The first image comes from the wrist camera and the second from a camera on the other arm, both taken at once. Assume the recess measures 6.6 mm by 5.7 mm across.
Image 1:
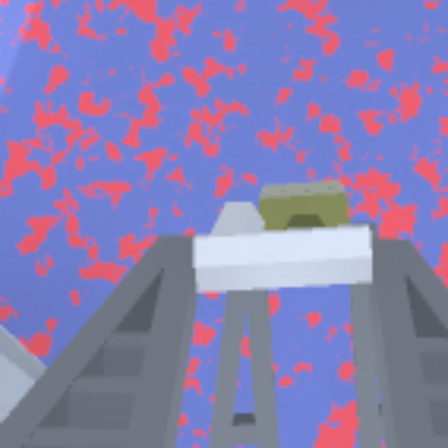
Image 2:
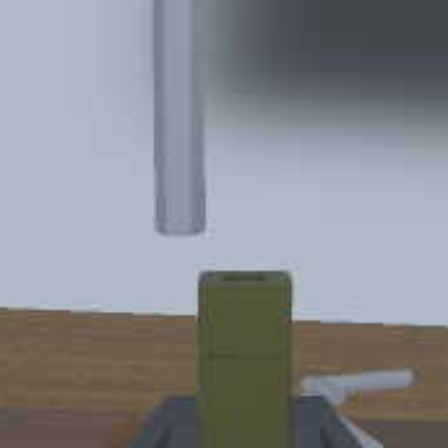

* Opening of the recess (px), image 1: [305, 236]
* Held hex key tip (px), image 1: [239, 223]
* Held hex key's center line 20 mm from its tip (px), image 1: [234, 240]
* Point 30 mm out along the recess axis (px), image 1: [308, 264]
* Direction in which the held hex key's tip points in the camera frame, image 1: [0.01, -0.08, 1.00]
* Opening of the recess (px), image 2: [245, 278]
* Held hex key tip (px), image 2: [180, 233]
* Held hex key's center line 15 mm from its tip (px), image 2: [179, 112]
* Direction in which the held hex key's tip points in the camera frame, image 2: [0.00, 0.98, 0.21]
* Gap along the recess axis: 5 mm
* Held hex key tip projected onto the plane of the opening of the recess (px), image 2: [180, 274]
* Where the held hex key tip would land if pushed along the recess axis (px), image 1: [240, 219]
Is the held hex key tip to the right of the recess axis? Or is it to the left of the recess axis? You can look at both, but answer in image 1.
Left
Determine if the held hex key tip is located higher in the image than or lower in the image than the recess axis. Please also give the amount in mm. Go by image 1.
2 mm higher
